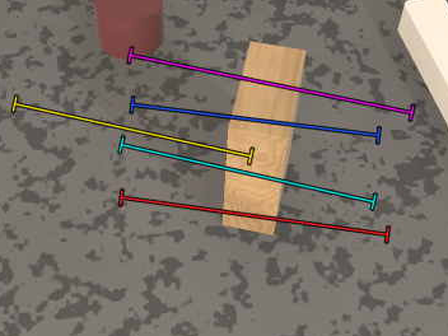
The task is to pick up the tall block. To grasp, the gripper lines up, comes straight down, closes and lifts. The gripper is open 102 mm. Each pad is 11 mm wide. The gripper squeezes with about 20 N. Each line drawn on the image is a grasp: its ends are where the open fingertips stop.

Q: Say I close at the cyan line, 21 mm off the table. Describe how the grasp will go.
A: It's held firmly, and lifts cleanly.
